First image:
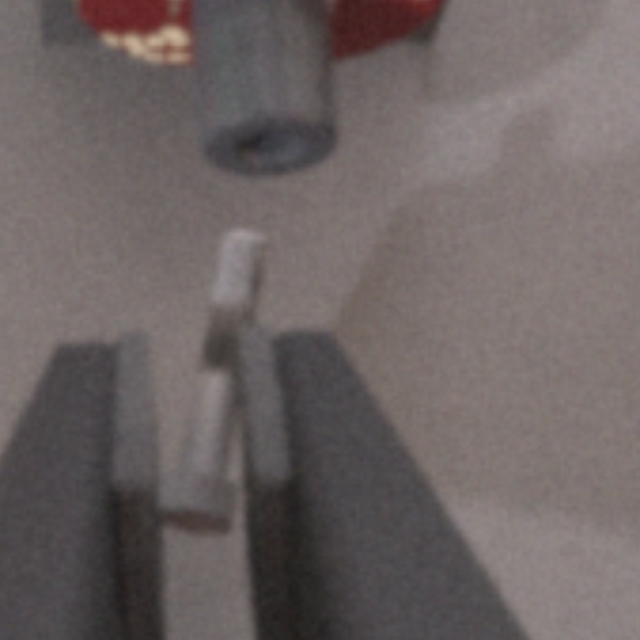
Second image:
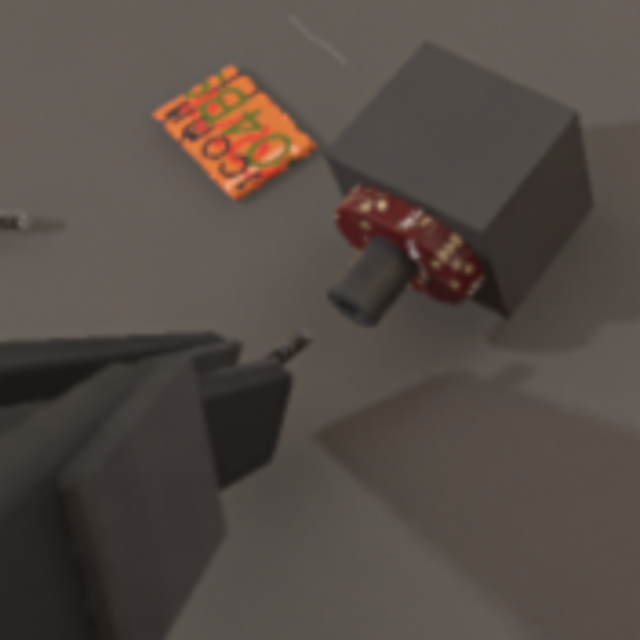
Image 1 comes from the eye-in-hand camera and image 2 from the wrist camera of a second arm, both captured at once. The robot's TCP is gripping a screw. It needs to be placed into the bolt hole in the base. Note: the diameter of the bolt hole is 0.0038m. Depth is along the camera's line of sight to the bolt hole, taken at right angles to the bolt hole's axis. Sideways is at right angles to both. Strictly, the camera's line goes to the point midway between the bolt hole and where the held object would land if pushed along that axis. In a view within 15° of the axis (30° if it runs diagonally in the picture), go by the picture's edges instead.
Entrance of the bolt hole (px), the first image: (269, 149)
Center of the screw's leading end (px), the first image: (248, 240)
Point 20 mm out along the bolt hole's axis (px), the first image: (289, 436)
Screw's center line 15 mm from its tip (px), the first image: (203, 463)
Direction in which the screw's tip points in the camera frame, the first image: [0.16, -0.91, 0.39]
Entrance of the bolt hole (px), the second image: (350, 310)
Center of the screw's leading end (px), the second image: (307, 334)
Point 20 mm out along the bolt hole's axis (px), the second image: (269, 407)
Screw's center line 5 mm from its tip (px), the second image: (282, 355)
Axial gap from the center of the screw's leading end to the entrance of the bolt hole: 7.5 mm
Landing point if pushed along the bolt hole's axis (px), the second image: (337, 299)
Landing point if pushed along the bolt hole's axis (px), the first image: (241, 136)
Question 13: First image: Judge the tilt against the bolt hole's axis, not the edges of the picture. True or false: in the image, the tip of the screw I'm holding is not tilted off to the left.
True
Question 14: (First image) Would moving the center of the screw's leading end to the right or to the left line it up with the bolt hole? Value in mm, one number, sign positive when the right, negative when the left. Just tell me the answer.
1.8
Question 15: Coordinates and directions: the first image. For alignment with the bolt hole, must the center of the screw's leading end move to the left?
No
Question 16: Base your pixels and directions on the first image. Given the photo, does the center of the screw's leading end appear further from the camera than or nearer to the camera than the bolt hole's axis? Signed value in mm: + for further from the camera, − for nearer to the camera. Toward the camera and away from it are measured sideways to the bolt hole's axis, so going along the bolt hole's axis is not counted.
-2.1
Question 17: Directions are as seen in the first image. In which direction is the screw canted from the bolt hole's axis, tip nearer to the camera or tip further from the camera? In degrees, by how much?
Further, 1°
